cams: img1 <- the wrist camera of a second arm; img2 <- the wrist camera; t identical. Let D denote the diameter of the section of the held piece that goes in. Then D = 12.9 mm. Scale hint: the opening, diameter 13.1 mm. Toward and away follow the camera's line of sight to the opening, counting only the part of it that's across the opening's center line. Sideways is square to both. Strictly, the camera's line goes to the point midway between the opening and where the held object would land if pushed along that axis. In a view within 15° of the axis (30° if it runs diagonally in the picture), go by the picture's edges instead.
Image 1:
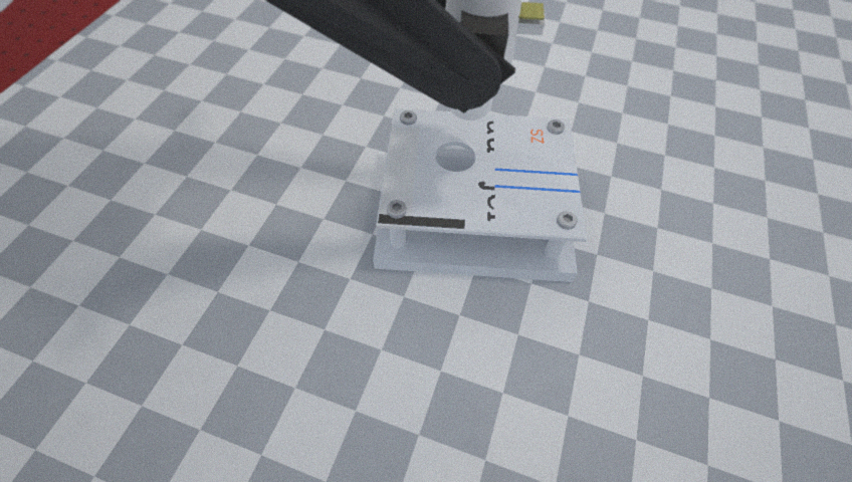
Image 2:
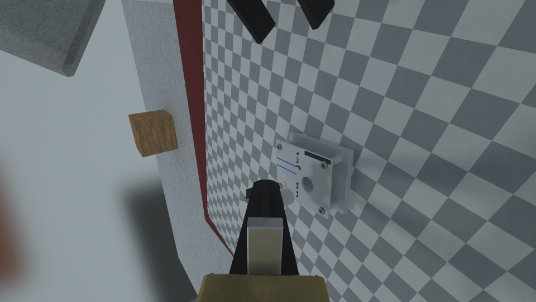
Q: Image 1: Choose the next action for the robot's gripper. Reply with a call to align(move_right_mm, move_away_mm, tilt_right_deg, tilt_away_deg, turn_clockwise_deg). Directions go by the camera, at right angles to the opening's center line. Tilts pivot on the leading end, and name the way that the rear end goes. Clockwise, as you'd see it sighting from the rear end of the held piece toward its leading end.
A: align(-2.4, -5.0, -1, 4, 0)

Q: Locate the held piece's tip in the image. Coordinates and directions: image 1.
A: (469, 105)

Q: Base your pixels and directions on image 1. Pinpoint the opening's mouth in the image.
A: (455, 156)

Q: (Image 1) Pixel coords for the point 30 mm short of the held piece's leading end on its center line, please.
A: (482, 13)

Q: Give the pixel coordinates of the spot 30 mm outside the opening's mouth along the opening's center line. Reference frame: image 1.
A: (463, 78)

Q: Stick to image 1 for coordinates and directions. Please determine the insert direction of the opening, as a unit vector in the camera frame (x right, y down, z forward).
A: [-0.02, 0.55, 0.84]

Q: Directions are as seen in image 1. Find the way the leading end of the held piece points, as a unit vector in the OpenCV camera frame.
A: [-0.02, 0.48, 0.88]

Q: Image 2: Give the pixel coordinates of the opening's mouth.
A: (307, 184)

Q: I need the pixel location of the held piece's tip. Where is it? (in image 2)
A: (289, 196)

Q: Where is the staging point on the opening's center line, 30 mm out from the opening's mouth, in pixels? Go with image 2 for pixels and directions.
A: (278, 198)

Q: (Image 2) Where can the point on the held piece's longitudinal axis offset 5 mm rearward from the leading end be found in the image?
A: (284, 197)

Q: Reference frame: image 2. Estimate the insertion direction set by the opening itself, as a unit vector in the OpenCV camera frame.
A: [0.80, -0.25, 0.55]

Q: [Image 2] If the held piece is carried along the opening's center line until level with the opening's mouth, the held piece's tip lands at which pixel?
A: (304, 188)

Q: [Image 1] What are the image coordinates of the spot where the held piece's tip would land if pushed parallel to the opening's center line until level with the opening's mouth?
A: (464, 145)

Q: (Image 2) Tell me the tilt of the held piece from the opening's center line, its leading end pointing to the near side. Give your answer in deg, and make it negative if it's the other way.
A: -2.5

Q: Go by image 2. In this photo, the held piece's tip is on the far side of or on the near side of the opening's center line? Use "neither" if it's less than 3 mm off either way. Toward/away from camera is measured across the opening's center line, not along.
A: Far side
